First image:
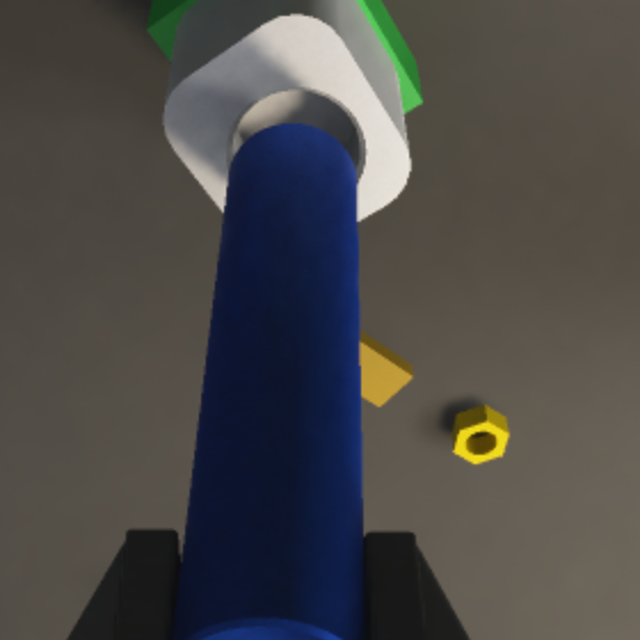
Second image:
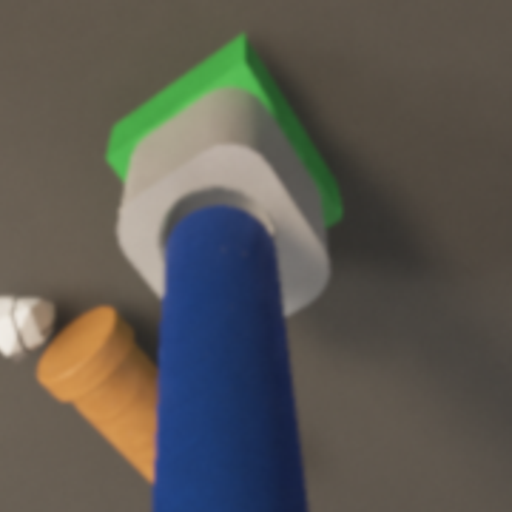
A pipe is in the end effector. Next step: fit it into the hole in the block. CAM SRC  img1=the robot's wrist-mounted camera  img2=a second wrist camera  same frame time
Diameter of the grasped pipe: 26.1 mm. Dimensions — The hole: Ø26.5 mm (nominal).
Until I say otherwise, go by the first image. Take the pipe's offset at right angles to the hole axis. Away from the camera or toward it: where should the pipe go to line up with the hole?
Toward it
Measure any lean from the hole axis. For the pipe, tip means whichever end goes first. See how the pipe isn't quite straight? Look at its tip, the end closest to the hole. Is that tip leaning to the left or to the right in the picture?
Right
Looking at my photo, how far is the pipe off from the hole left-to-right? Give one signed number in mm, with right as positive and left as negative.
-1 mm
